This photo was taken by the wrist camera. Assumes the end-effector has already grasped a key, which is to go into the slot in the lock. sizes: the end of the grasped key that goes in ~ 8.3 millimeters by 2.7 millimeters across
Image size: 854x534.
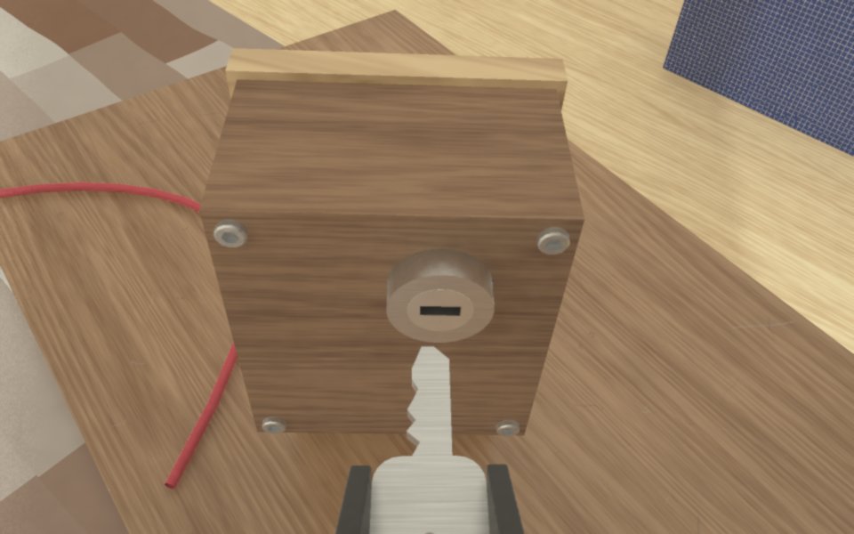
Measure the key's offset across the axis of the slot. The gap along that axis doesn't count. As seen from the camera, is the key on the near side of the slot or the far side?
near
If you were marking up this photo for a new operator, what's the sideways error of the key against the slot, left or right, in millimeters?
Left, 3 mm
